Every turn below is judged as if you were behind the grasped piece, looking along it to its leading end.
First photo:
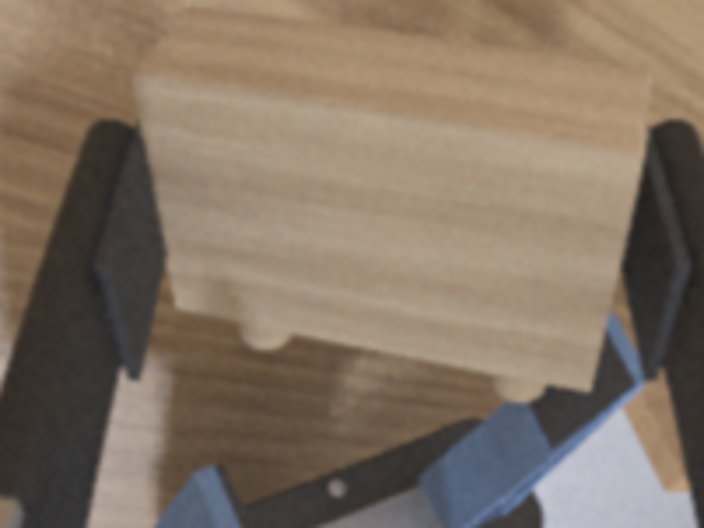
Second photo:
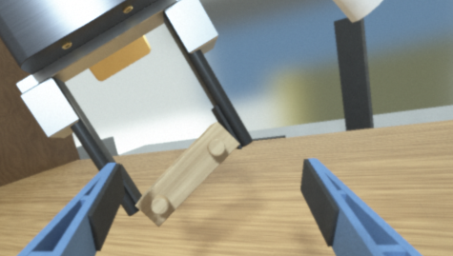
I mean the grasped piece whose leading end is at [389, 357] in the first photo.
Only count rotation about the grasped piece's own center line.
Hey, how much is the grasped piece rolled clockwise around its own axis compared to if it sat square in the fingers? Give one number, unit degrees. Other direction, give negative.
14
